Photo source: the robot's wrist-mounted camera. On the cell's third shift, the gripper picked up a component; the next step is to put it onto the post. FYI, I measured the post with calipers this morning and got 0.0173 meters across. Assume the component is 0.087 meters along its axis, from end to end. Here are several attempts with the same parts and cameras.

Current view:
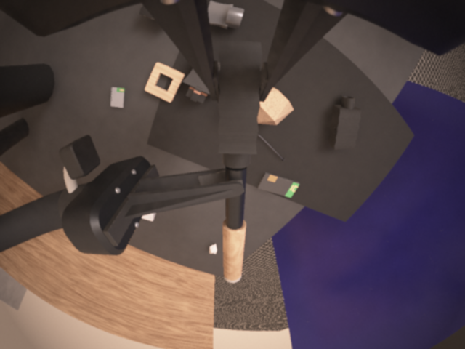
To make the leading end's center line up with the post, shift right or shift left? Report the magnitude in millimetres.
0.0 mm
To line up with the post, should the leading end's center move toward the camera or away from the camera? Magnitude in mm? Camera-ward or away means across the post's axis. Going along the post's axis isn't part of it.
0.0 mm
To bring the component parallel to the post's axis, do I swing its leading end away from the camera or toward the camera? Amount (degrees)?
0 degrees

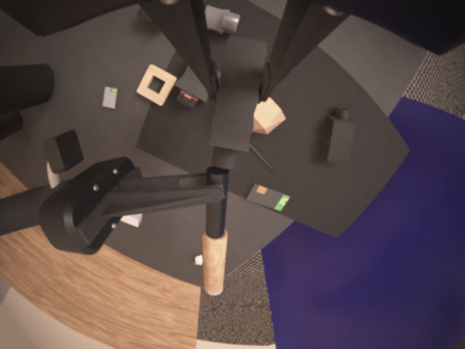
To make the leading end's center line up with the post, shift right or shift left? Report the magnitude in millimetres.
left, 5.3 mm
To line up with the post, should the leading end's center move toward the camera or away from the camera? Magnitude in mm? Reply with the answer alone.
toward, 0.1 mm
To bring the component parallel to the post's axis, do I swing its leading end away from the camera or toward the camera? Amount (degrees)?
away, 6 degrees

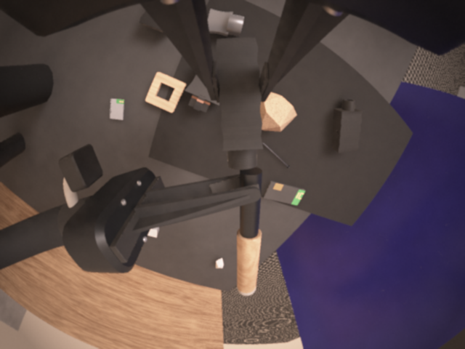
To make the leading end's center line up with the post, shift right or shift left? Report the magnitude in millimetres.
right, 6.4 mm
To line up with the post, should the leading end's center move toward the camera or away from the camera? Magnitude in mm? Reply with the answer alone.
away, 0.9 mm
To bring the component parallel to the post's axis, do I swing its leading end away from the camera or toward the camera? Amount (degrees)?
away, 4 degrees

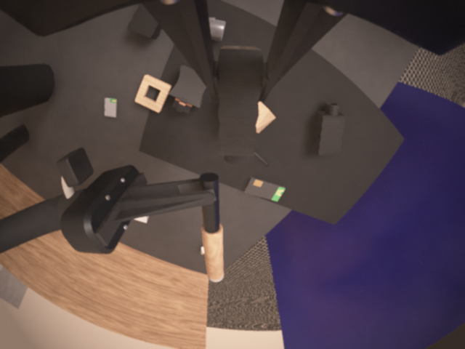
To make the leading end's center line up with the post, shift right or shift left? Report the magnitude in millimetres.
left, 23.1 mm
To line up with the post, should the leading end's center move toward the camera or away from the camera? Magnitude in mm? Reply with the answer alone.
0.0 mm
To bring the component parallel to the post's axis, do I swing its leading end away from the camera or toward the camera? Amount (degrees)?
toward, 12 degrees

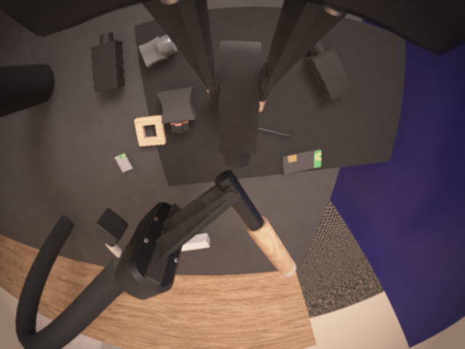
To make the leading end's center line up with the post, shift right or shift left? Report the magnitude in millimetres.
left, 15.2 mm
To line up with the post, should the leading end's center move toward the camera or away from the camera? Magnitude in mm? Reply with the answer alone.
away, 4.9 mm
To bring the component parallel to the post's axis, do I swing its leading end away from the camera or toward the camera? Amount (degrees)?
toward, 9 degrees

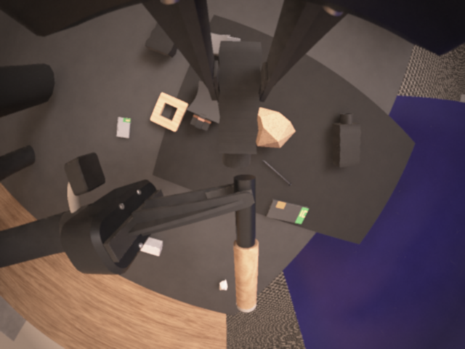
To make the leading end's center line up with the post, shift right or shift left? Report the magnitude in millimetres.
right, 6.0 mm
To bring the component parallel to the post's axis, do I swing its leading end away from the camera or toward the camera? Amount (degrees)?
toward, 13 degrees
